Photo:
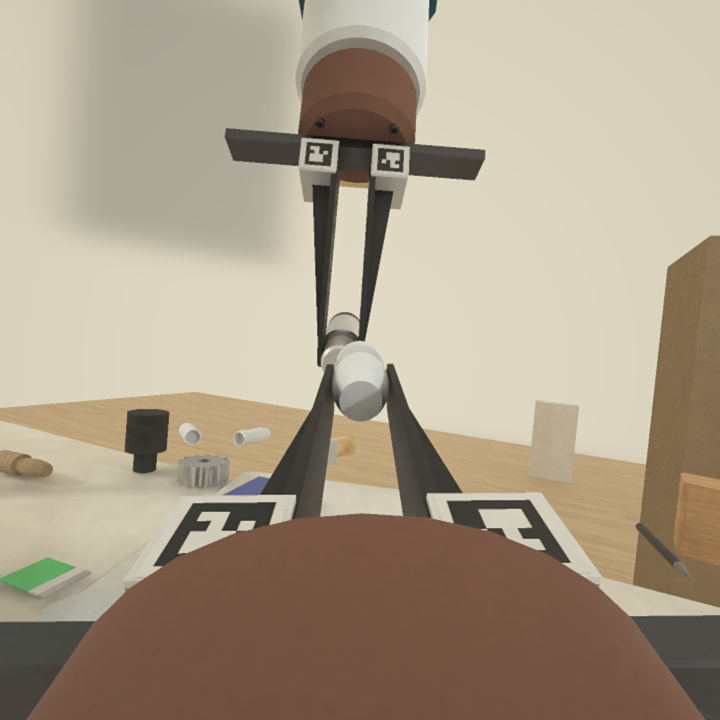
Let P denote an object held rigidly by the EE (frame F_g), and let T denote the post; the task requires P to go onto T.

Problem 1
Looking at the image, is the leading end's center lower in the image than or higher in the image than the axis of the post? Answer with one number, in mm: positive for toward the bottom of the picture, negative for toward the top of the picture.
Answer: 0.1
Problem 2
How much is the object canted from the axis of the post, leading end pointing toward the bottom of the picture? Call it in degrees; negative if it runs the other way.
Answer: 2
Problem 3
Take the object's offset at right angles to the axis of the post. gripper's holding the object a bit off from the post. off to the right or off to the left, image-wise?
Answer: to the right
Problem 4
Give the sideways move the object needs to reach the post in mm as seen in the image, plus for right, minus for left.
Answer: -8.5 mm
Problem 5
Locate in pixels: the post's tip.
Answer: (338, 363)
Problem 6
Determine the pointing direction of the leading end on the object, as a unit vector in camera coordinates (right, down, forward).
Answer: [-0.01, -0.21, 0.98]
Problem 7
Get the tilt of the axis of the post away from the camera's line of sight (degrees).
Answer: 15
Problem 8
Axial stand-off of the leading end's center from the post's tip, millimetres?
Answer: 0.5 mm
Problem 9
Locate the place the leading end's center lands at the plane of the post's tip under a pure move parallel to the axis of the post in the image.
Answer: (359, 363)
